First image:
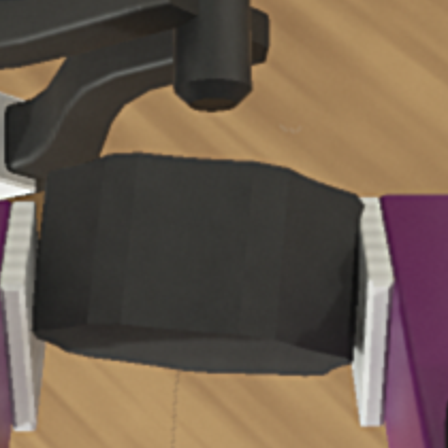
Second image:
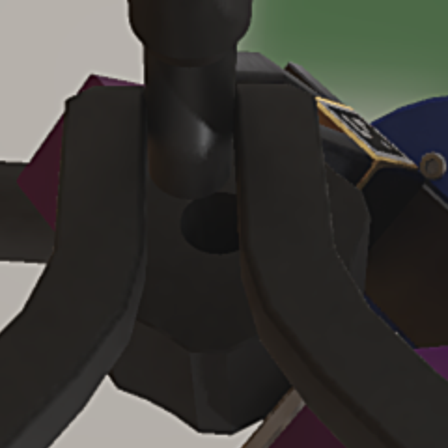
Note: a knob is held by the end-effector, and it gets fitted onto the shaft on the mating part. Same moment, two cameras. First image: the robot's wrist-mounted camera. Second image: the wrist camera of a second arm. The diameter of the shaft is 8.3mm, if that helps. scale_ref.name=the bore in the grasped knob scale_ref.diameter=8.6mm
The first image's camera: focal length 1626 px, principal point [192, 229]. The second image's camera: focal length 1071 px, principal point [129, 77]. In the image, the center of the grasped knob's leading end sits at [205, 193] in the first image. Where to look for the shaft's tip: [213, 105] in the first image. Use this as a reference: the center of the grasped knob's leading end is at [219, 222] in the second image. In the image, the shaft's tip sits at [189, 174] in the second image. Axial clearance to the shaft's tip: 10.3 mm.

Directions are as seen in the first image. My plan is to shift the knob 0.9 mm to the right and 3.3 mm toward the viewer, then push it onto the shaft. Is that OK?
No. That move goes the wrong way. Swing the knob's tail end 6° to the right, pivoting on its leading end. Shift the knob 0.9 mm to the right and 3.3 mm away from the viewer. Then guide it straight on.

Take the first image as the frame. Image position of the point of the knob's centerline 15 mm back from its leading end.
[191, 339]

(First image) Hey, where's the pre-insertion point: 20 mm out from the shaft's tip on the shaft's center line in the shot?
[216, 293]

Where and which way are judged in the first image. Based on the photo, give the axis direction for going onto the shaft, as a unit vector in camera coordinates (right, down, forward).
[-0.01, -0.98, 0.21]

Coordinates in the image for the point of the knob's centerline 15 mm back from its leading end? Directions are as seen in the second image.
[224, 302]

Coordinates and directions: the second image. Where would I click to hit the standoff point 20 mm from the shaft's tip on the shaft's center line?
[189, 278]

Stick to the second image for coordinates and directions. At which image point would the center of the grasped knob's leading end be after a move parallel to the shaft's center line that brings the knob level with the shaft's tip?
[221, 165]

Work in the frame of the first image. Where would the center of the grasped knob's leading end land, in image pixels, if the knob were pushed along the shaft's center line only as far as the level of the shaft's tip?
[204, 96]

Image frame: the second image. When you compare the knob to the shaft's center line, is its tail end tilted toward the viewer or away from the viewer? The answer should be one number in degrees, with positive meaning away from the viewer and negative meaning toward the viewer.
-5

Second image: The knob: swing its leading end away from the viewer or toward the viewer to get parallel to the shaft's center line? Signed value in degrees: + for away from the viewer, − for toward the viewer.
-5

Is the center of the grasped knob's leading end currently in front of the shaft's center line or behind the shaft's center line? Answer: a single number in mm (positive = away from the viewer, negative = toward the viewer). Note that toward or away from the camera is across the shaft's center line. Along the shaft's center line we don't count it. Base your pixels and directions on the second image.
1.3

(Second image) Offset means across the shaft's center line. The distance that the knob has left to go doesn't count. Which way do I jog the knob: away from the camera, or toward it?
toward

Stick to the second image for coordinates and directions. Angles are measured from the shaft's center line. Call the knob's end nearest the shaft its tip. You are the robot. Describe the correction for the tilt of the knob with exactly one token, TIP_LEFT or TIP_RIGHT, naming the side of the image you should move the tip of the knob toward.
TIP_RIGHT
